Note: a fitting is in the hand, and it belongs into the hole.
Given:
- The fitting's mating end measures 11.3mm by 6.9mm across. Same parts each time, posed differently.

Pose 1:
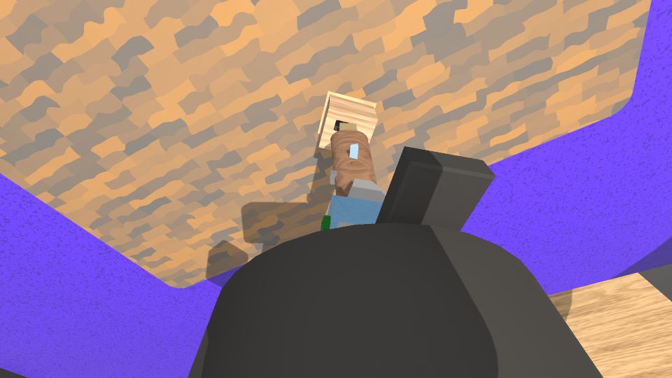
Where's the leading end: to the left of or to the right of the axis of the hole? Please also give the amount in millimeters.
2.7 mm right
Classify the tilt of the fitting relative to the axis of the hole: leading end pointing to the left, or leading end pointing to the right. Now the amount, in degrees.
1.0 degrees left
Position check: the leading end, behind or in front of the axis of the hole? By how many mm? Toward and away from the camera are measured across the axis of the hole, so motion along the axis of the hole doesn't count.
0.6 mm behind
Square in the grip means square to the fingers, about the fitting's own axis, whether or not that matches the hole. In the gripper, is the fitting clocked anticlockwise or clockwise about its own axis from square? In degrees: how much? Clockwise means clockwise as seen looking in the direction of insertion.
7.9 degrees anticlockwise

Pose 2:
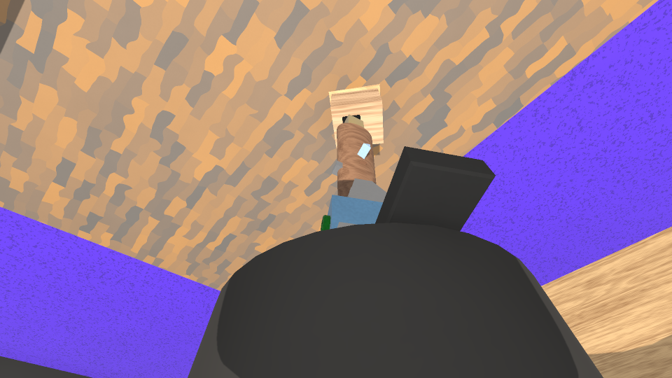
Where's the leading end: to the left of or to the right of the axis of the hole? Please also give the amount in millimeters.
1.5 mm right
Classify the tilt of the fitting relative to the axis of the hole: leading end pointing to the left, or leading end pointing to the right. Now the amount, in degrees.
1.2 degrees right
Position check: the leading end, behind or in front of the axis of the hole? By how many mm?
0.2 mm behind
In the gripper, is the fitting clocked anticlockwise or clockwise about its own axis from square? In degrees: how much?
14.1 degrees clockwise

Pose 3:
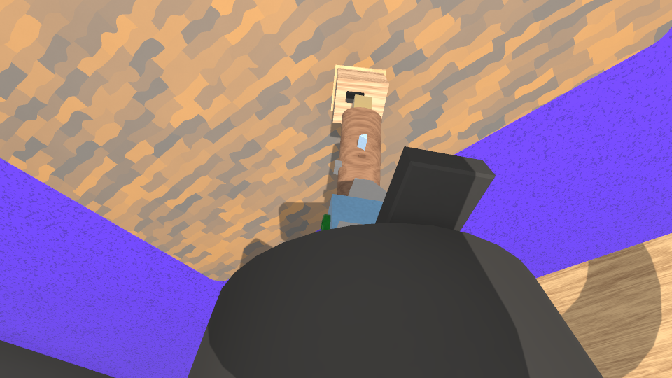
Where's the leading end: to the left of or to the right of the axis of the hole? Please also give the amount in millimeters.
4.7 mm right
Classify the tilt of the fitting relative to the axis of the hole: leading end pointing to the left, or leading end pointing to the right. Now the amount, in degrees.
7.0 degrees right
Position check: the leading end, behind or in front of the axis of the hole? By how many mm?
0.6 mm in front
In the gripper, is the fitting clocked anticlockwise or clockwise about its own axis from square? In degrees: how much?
3.4 degrees anticlockwise

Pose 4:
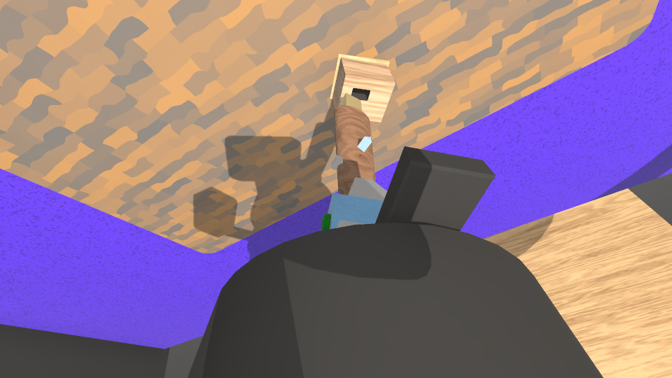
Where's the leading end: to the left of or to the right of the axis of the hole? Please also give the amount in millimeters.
7.1 mm left
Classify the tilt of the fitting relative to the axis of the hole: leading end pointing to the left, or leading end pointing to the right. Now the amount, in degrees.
4.5 degrees right
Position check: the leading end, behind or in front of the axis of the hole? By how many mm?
3.6 mm in front
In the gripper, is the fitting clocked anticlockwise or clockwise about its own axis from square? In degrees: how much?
17.4 degrees clockwise

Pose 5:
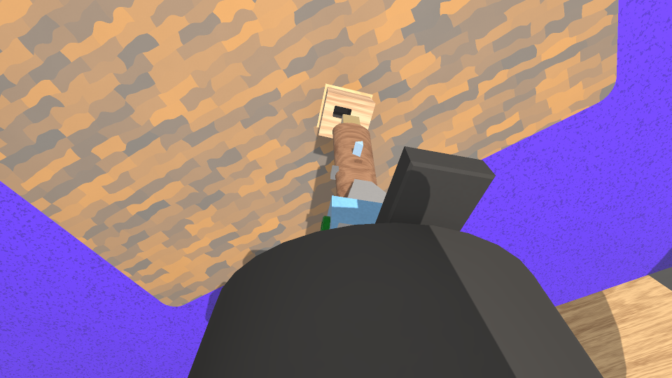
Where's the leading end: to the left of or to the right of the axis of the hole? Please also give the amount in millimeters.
4.8 mm right
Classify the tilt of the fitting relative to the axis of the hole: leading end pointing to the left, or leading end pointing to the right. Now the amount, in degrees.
1.8 degrees right
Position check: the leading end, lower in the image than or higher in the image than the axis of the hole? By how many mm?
2.7 mm lower
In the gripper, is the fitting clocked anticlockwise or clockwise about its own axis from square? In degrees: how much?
0.0 degrees

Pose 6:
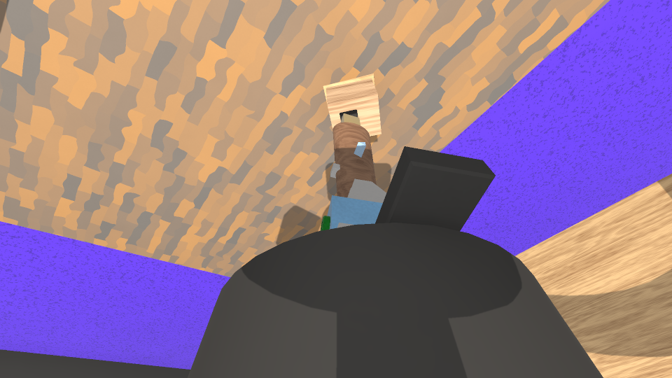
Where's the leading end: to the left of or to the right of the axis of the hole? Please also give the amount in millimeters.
0.2 mm right
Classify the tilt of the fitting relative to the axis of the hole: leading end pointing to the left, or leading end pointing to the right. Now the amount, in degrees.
2.0 degrees right
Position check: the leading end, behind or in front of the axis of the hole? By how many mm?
0.2 mm in front
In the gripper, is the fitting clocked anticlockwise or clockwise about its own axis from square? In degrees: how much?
6.2 degrees clockwise

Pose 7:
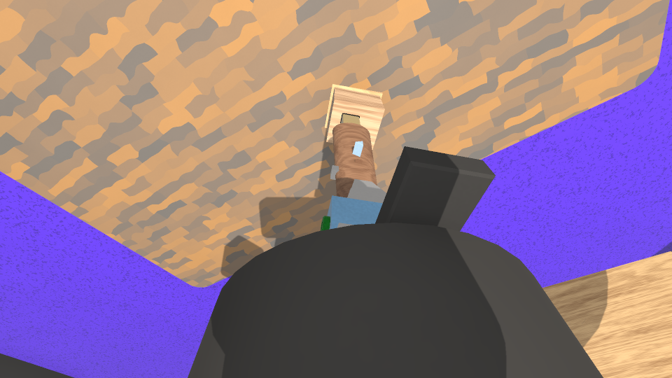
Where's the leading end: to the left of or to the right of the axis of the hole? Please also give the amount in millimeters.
0.0 mm
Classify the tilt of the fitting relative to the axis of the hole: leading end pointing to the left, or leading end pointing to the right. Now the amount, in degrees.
0.0 degrees
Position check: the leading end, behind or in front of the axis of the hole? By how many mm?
0.0 mm
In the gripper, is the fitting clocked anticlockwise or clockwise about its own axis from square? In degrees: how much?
0.0 degrees
